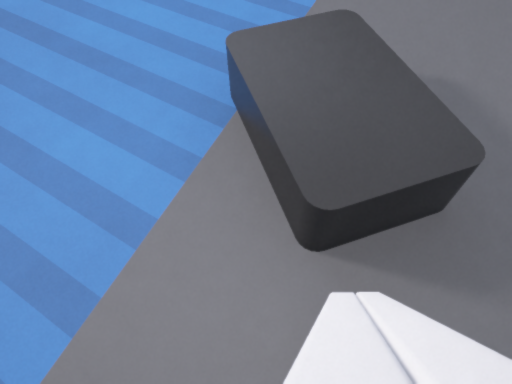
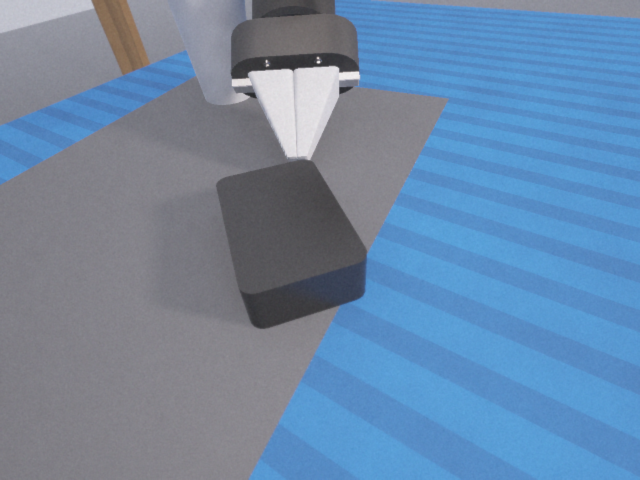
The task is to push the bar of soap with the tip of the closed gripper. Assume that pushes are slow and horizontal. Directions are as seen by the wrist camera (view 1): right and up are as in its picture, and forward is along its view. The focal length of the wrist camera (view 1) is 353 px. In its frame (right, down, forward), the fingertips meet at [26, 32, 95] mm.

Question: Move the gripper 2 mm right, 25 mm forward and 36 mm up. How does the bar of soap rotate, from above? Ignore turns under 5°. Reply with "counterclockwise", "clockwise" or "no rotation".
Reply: no rotation

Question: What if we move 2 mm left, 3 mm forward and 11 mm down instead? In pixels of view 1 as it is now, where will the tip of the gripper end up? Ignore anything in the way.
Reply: [342, 345]
